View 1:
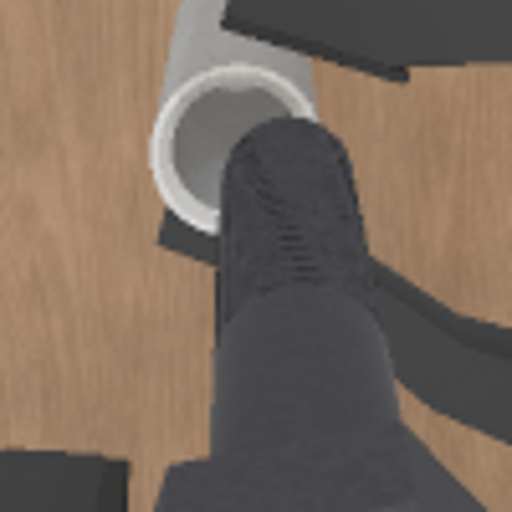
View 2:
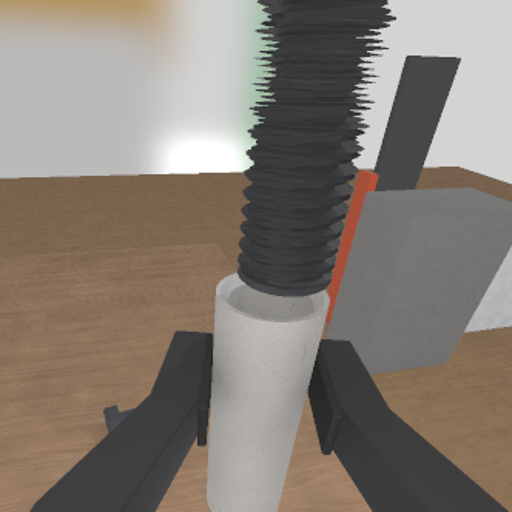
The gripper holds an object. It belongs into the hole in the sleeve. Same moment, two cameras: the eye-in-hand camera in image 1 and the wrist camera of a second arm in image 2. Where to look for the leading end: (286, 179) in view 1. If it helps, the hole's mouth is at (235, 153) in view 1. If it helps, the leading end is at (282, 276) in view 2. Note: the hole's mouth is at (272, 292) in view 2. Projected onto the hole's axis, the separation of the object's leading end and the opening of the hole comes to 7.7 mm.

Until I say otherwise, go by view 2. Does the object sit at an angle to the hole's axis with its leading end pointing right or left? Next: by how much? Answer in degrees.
0.0°
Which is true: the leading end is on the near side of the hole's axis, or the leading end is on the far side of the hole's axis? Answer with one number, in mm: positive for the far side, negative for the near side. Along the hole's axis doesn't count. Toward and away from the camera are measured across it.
-7.7
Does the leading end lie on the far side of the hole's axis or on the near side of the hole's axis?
Near side
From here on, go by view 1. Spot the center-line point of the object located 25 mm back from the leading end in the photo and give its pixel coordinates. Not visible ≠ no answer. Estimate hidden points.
(290, 239)
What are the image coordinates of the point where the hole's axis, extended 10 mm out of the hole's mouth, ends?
(235, 174)
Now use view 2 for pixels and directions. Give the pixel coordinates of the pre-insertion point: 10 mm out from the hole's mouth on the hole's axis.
(278, 251)
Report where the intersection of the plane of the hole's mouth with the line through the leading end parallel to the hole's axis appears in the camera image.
(277, 309)
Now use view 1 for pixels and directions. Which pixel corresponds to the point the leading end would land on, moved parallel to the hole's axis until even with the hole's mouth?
(285, 163)
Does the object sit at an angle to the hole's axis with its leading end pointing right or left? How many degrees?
0.0°
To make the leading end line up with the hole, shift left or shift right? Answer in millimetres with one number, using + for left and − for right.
7.7
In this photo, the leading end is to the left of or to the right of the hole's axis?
Right
